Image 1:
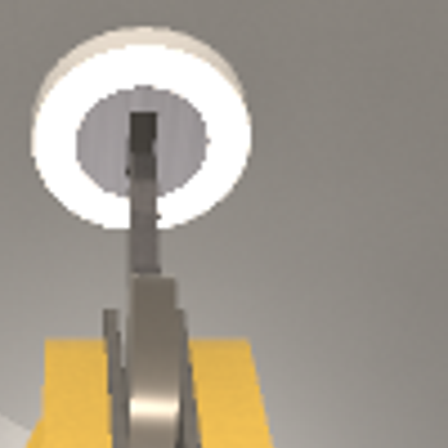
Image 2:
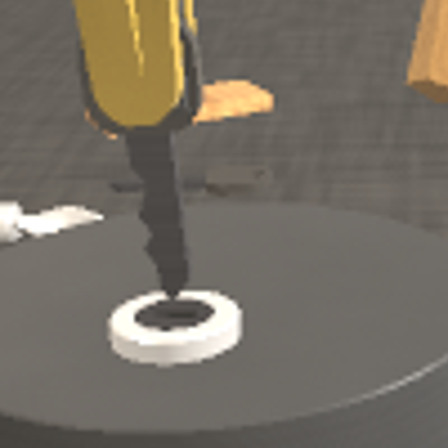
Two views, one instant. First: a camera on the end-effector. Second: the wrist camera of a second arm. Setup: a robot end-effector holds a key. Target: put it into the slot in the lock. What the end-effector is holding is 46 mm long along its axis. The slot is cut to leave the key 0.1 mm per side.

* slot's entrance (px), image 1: (141, 144)
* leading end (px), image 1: (142, 163)
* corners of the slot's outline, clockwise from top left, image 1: (130, 111), (158, 111), (152, 176), (125, 175)
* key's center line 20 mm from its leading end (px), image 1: (144, 284)
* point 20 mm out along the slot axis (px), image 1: (151, 268)
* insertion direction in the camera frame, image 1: [0.00, -0.63, 0.78]
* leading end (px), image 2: (172, 294)
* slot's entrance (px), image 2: (174, 314)
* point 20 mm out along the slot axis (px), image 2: (164, 197)
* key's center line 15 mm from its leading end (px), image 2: (159, 208)
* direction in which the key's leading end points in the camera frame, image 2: [0.09, 0.94, 0.33]
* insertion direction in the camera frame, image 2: [0.05, 0.95, 0.30]
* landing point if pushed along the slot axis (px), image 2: (173, 314)
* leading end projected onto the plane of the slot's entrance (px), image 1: (141, 143)
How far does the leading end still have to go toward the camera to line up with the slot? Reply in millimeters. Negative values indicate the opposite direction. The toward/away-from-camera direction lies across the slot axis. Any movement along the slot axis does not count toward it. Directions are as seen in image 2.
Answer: -0.1
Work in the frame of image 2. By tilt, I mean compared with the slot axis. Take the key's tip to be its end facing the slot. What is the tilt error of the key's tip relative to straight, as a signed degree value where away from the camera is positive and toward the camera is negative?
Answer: +2°
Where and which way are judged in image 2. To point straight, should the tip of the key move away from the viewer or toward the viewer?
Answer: toward
